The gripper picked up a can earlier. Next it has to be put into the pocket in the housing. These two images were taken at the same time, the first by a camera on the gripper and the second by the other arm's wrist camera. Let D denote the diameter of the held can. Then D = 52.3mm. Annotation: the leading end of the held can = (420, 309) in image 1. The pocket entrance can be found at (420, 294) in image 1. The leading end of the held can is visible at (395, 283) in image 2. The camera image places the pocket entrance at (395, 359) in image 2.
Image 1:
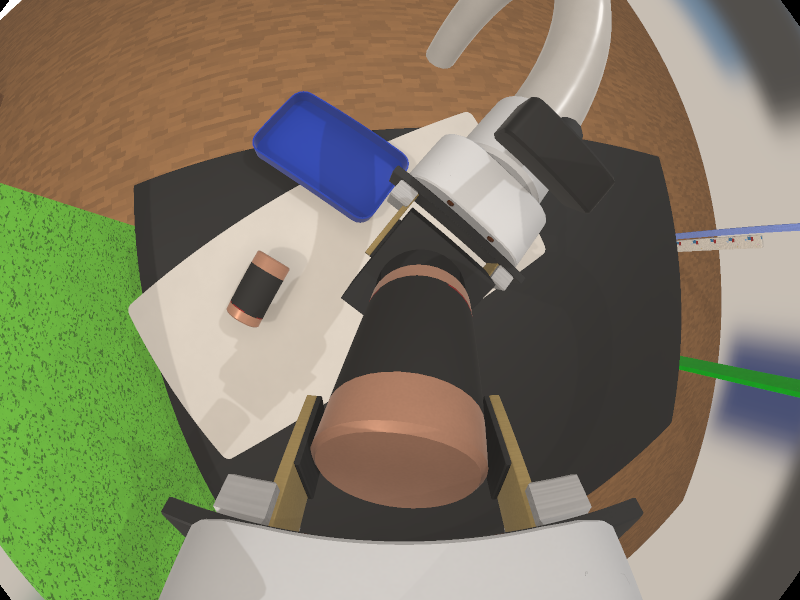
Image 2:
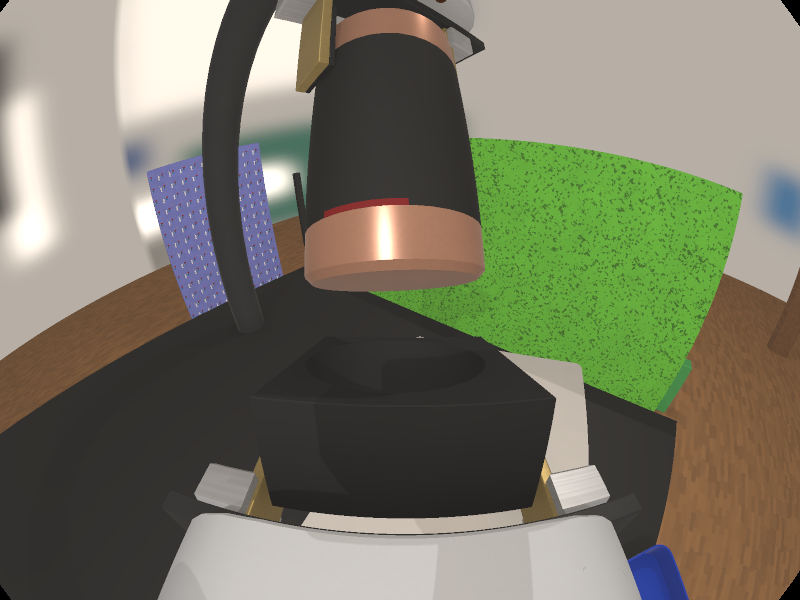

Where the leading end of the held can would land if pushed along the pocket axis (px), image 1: (420, 293)
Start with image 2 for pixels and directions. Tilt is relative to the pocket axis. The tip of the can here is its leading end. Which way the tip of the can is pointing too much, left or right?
It points too much to the right.
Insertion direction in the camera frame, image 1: [0.08, -0.37, 0.93]
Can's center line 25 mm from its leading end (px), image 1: (416, 338)
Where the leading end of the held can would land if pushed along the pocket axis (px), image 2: (395, 359)
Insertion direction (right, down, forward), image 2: [0.00, 1.00, 0.08]
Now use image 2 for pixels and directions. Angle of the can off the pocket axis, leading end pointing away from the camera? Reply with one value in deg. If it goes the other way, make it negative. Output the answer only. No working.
-8
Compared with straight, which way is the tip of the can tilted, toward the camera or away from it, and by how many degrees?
Toward the camera, 8°
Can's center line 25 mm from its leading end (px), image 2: (391, 203)
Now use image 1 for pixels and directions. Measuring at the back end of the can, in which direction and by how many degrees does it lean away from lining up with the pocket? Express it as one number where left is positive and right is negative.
+3°
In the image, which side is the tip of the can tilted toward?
Right
